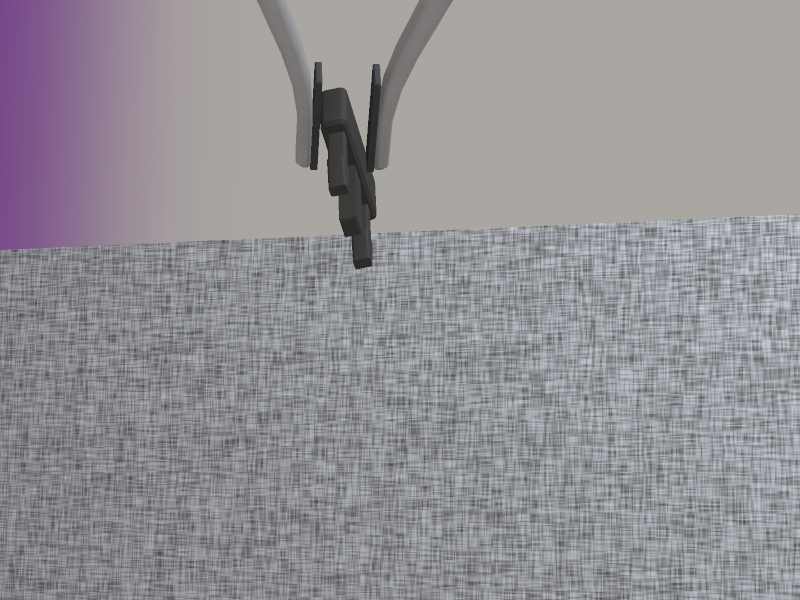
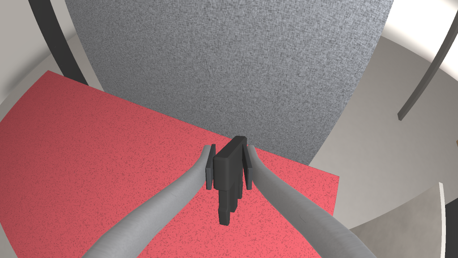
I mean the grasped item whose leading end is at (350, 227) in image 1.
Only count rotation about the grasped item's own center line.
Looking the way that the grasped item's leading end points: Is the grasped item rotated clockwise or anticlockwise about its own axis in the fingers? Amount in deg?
17° clockwise

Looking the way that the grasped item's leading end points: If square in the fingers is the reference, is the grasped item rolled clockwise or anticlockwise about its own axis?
clockwise
